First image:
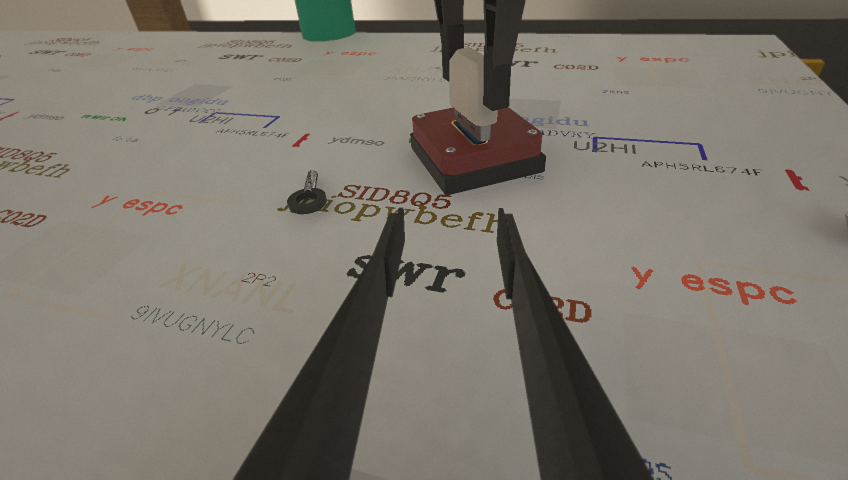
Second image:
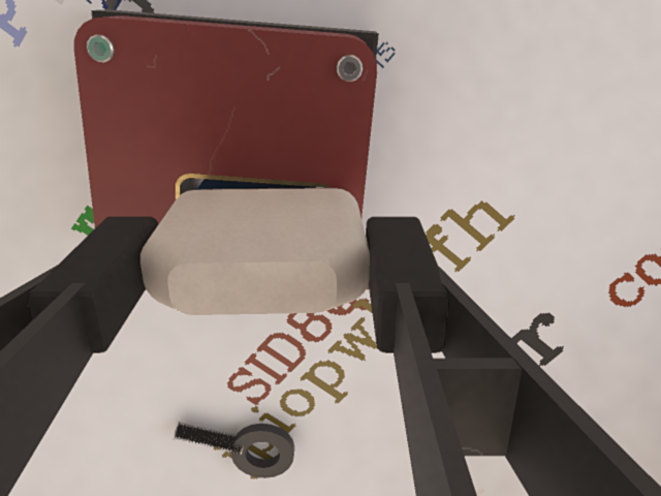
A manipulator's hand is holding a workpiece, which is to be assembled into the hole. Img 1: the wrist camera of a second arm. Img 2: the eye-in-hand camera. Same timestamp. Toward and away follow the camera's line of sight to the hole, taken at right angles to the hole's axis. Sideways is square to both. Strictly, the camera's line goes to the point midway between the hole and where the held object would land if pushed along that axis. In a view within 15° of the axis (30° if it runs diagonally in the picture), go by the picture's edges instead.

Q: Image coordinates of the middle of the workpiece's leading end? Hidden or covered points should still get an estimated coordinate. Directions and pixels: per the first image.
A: [471, 128]

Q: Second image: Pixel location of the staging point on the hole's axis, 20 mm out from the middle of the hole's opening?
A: [241, 235]

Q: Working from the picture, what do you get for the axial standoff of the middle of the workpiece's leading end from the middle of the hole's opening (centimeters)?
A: 0.31

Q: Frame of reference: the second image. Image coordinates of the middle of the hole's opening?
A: [255, 198]

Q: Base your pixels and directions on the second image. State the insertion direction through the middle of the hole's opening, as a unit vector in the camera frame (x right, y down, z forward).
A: [0.00, -0.42, 0.91]

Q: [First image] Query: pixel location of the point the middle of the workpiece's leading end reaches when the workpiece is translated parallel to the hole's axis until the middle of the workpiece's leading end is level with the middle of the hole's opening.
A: [471, 133]

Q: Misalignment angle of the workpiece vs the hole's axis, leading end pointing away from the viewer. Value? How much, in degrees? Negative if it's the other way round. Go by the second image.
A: 1.4

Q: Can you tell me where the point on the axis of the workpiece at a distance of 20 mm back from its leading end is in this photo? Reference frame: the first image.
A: [472, 91]

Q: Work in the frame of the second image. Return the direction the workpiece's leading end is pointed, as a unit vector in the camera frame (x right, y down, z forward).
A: [-0.04, -0.41, 0.91]

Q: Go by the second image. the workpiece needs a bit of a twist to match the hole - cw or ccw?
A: cw

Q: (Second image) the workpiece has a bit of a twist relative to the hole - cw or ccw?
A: ccw

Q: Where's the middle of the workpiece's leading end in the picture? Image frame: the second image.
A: [270, 203]

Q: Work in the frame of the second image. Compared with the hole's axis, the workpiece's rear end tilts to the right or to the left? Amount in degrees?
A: 1.7 deg right

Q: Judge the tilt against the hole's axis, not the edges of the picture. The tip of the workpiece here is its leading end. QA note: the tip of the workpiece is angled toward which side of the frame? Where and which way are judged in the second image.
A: Left

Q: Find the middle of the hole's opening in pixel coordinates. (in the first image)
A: [468, 131]

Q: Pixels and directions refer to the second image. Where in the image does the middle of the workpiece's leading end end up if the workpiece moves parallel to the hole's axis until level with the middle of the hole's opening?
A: [271, 198]

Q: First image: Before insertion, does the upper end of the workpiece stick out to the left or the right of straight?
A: right

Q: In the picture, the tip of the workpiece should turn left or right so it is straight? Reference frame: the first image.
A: right
